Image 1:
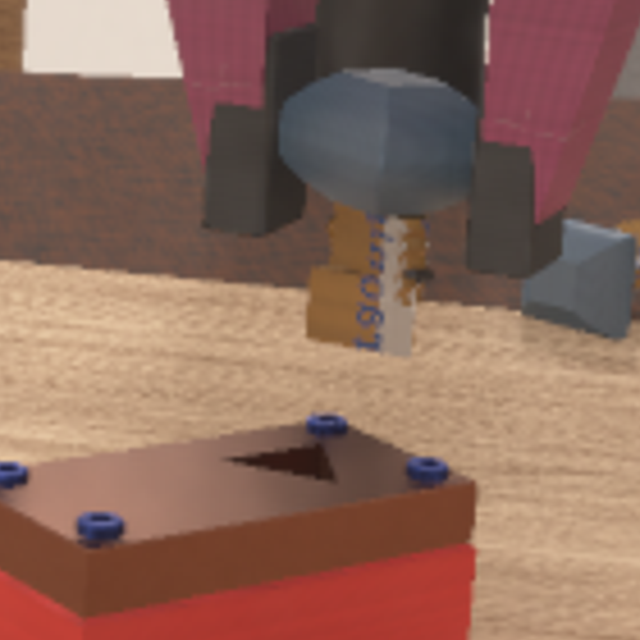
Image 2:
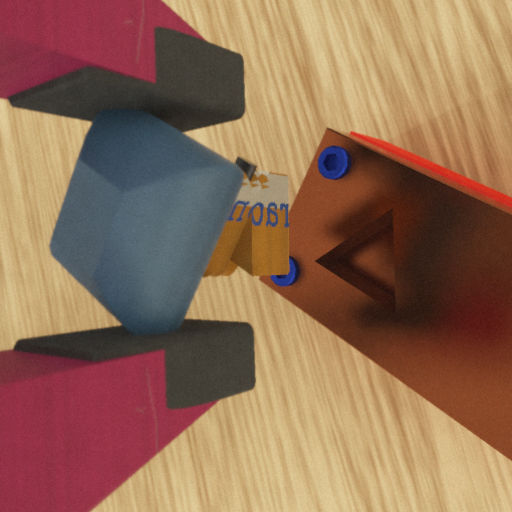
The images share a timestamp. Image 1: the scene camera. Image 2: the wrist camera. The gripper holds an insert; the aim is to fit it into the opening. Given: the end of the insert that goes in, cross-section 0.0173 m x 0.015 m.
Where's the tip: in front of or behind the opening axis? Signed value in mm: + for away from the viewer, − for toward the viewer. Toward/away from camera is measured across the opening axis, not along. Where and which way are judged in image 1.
7.3
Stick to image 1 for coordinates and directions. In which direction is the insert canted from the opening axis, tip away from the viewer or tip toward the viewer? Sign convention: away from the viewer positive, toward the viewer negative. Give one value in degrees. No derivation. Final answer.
0
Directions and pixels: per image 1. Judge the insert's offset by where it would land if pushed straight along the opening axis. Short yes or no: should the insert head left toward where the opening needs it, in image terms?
Yes
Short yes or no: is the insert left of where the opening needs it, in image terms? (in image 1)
No
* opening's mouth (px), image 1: (293, 462)
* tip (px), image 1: (370, 342)
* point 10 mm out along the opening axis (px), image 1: (298, 397)
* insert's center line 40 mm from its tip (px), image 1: (392, 82)
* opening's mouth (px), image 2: (365, 260)
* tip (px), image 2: (266, 225)
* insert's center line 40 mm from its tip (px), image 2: (90, 216)
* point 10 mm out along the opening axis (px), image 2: (340, 262)
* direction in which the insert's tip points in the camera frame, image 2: [0.67, 0.01, 0.74]
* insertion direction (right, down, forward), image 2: [0.67, 0.00, 0.74]
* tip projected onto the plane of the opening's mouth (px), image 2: (316, 227)
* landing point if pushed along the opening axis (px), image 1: (361, 452)
